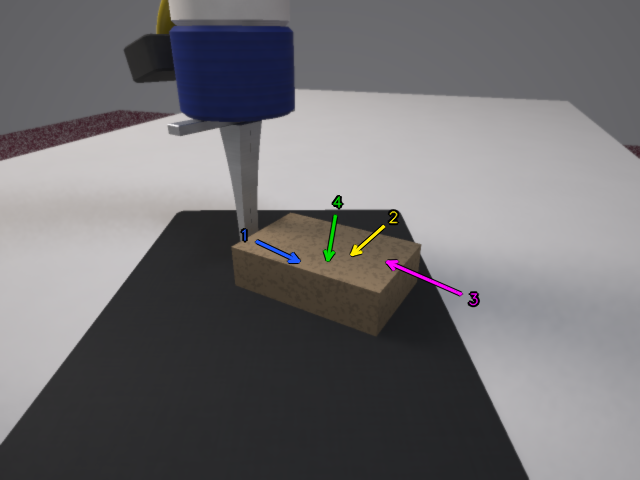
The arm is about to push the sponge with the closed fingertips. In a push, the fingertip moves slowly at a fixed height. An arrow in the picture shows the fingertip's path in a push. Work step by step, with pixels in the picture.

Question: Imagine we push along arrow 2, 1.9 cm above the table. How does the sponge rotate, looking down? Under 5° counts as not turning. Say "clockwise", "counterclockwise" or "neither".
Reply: Center of mass: (326, 264)
Path: (383, 226) to (352, 254)
Looking along the push, its line passes 1.1 cm left of the center of mass.
Pushing on the left turns it clockwise.
Answer: clockwise
